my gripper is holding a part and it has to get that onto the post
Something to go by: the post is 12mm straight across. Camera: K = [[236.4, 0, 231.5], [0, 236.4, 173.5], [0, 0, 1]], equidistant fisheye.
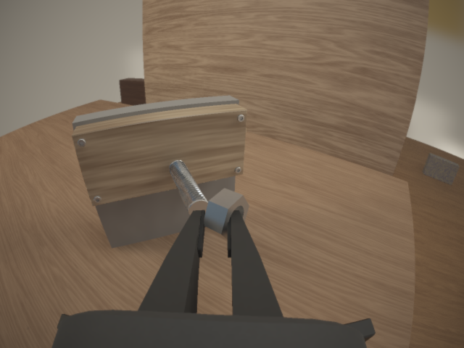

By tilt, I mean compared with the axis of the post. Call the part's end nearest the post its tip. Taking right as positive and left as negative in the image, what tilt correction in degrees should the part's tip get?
29°
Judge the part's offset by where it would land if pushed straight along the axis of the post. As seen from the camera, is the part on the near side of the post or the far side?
near
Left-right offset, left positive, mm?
-7 mm
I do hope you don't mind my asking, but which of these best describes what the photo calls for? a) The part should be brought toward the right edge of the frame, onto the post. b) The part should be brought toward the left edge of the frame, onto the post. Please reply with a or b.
b
